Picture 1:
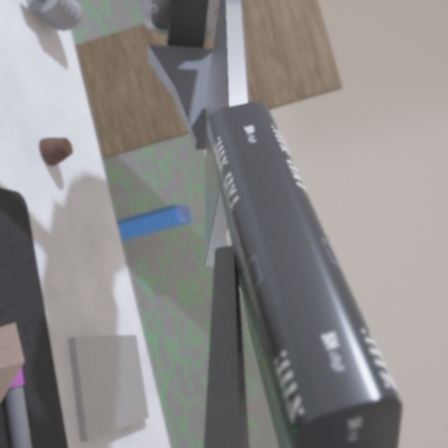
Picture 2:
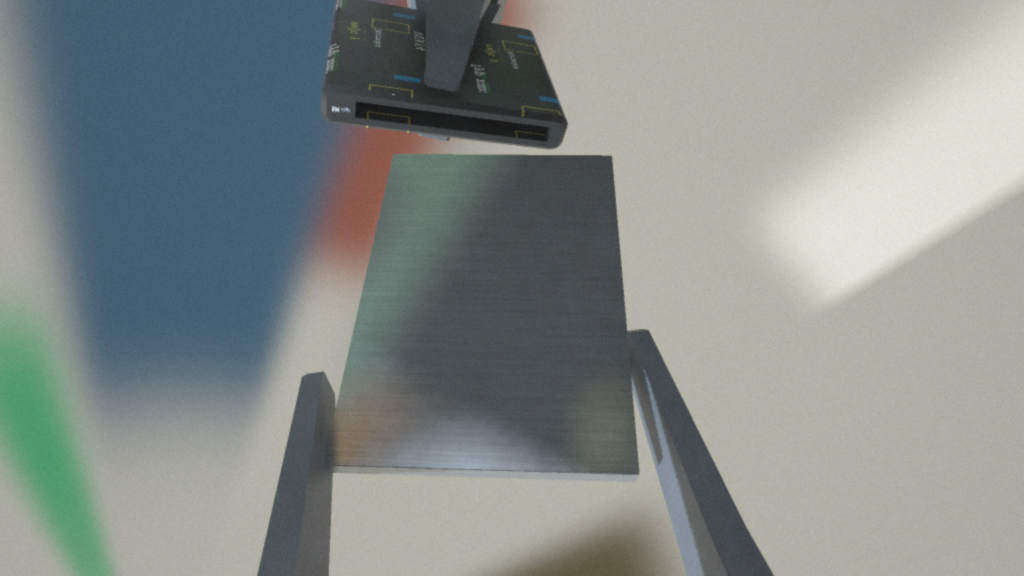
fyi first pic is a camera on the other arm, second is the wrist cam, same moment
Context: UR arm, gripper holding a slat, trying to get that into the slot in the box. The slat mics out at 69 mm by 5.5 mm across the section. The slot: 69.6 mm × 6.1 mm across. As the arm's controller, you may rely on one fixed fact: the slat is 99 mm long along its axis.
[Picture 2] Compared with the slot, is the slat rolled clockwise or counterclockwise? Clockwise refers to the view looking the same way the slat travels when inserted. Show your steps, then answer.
Across its leading end, its midline runs from (394, 159) to (611, 161)
Matched to the slot, that would run from (393, 137) to (604, 181)
So it's rolled about 15° counterclockwise
=> counterclockwise
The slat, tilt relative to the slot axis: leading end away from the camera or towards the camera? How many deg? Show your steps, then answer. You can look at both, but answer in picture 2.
Leading end at (502, 160)
50 mm back along its center line: (493, 289)
If it were straight, that would be at (527, 271)
The difference has a component of 15.2 px away from the camera
At about 2.57 px/mm, that's 15.2 / 2.57 = 5.9 mm
Its rear end leans asin(5.9 / 50) = 7° that way, so its leading end points towards the camera
=> 7 deg towards
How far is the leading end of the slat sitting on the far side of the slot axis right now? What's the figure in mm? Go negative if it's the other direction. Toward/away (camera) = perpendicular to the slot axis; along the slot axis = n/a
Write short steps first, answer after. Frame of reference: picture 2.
Picture 2: leading end at (502, 160), slot at (456, 122)
Picture 1: leading end at (224, 207), slot at (257, 242)
Let g be the gap along the axis, d the offset away from picture 2's camera, and s the offset to the right in picture 2
s ≈ 12.6 mm
In picture 2 it looks 13.3 mm out along the axis: 0.52 g + 0.85 d - 0.05 s = 13.3
In picture 1 it looks 14.0 mm out along the axis: 0.72 g - 0.3 d - 0.62 s = 14.0
Solving: g = 29.6 mm, d = -1.7 mm
=> -1.7
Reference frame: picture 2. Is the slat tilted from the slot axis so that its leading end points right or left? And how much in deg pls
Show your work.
Leading end at (502, 160)
50 mm back along its center line: (493, 289)
If it were straight, that would be at (527, 271)
The difference has a component of 36.7 px left
At about 3.77 px/mm, that's 36.7 / 3.77 = 9.7 mm
Its rear end leans asin(9.7 / 50) = 11° that way, so its leading end points right
=> 11 deg right
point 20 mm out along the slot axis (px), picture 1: (243, 196)
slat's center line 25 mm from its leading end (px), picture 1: (223, 154)
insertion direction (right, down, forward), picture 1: [0.27, 0.61, -0.74]
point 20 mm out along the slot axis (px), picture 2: (461, 155)
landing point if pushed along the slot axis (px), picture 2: (491, 112)
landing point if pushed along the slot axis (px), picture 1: (241, 273)
